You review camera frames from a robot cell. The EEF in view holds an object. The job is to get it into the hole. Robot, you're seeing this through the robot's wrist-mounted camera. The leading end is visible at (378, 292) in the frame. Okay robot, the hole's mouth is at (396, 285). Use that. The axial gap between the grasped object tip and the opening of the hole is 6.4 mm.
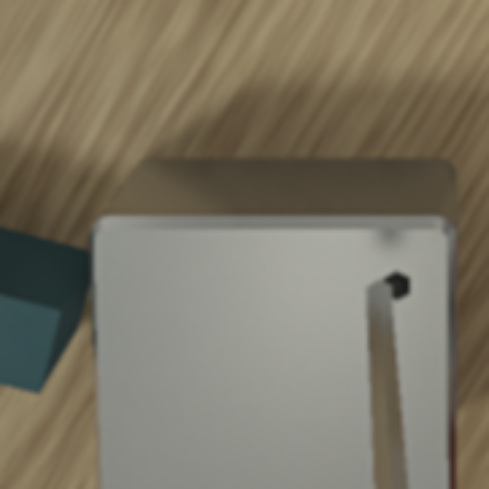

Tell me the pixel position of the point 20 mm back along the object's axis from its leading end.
(384, 395)

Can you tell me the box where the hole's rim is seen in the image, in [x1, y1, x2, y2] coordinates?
[382, 271, 410, 300]

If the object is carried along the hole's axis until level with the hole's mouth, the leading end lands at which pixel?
(382, 263)

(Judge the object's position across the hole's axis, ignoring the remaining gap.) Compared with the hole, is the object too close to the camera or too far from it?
Too close

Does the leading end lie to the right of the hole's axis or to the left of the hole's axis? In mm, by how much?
2.5 mm left

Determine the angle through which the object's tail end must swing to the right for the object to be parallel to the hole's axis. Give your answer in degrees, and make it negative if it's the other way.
-7

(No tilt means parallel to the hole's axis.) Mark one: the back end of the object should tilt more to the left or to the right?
left

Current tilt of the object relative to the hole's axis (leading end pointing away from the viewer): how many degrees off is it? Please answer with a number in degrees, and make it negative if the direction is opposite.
+5

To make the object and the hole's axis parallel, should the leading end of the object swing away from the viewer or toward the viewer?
toward

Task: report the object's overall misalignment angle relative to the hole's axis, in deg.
9
